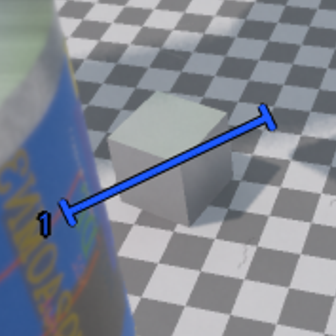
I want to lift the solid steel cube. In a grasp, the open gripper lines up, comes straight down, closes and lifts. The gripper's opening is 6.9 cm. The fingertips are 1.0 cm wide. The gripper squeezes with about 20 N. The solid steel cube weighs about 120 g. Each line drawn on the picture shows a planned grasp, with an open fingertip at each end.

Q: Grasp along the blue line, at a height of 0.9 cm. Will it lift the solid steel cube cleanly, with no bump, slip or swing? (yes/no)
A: yes
